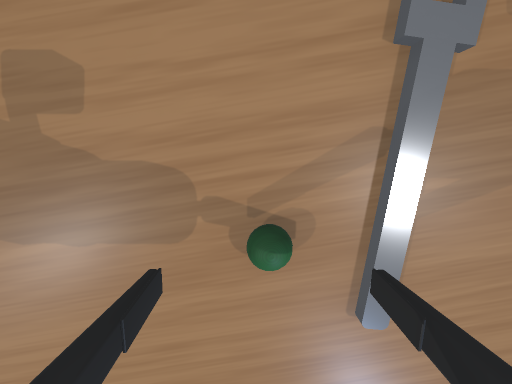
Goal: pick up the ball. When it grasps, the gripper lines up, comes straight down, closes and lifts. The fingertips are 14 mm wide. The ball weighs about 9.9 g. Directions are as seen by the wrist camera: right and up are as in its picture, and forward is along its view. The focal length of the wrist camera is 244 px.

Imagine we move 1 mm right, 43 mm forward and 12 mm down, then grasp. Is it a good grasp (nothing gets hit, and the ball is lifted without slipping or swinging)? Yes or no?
No

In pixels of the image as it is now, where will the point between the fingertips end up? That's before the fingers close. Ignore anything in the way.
[266, 275]
